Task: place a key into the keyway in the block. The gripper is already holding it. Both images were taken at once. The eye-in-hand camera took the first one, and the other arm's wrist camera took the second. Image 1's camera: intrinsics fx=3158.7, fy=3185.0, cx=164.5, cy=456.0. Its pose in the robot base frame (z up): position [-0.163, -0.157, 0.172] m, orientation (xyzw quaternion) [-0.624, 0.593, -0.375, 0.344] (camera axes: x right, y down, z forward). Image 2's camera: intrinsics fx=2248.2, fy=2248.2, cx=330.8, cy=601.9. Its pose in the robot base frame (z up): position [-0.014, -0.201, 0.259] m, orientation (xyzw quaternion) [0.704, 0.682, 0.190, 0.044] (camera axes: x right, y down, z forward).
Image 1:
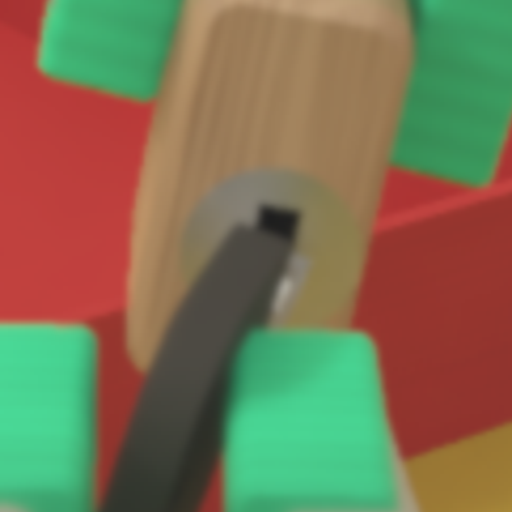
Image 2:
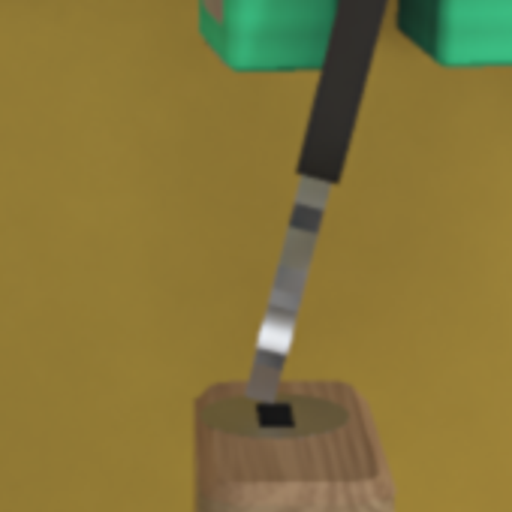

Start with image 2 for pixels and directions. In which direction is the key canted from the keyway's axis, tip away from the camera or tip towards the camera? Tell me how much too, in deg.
Towards, 1 degree
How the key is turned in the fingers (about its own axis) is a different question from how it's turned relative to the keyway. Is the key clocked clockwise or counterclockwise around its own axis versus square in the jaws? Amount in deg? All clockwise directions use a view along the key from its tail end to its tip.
Clockwise, 17 degrees
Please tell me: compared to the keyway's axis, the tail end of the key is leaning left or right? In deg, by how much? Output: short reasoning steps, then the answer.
Tip at [259, 397]
30 mm back along its center line: [352, 39]
If it were straight, that would be at [260, 28]
The difference has a component of 91.7 px right
At about 12.77 px/mm, that's 91.7 / 12.77 = 7.2 mm
Its tail end leans asin(7.2 / 30) = 14° that way, so its tip points left
Answer: Right, 14 degrees
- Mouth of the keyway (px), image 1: [270, 254]
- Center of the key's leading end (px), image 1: [289, 266]
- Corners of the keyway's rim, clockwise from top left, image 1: [259, 202], [302, 210], [281, 305], [238, 297]
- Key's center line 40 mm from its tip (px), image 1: [140, 500]
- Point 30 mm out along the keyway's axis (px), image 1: [280, 445]
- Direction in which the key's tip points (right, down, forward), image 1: [0.25, -0.38, 0.89]
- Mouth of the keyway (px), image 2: [275, 415]
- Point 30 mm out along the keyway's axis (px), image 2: [277, 49]
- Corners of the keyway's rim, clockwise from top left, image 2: [255, 403], [290, 403], [295, 428], [259, 428]
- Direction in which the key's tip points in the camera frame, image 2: [-0.25, 0.90, 0.35]
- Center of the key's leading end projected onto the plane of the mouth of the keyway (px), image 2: [259, 415]
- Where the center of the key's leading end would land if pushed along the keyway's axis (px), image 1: [288, 257]
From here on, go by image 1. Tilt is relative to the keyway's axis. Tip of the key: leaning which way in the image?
Right
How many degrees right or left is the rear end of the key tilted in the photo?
13° left.
